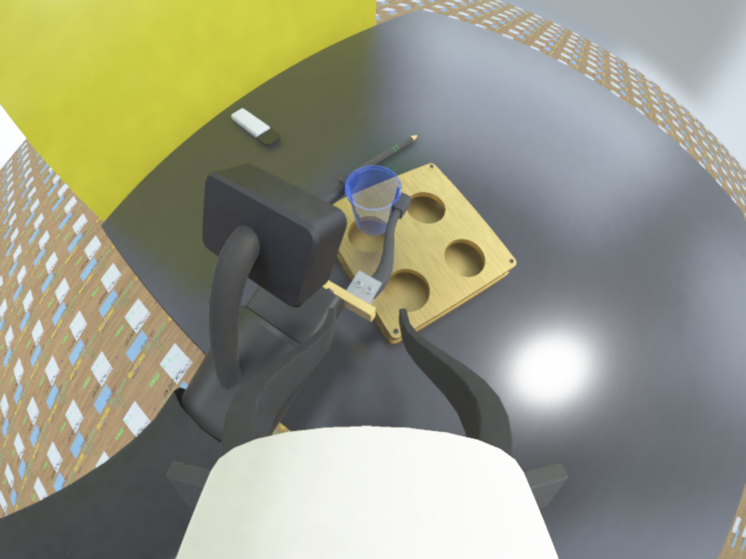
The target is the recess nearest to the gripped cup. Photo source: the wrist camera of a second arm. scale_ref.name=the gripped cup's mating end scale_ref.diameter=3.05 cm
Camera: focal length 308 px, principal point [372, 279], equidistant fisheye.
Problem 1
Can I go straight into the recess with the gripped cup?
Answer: Not yet. Tilt the gripped cup's upper end 4.6 deg farther from the camera, pivoting on its leading end. Move the gripped cup 3.5 mm left. Then guide it straight in.
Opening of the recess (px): [369, 233]
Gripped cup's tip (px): [373, 220]
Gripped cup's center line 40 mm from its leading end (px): [373, 193]
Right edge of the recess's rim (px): [390, 234]
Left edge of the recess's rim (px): [347, 233]
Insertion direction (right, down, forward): [-0.02, 0.41, 0.91]
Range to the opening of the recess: 28.3 cm
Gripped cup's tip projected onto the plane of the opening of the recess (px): [373, 232]
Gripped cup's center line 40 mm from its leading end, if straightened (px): [374, 190]
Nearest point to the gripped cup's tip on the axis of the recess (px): [369, 220]
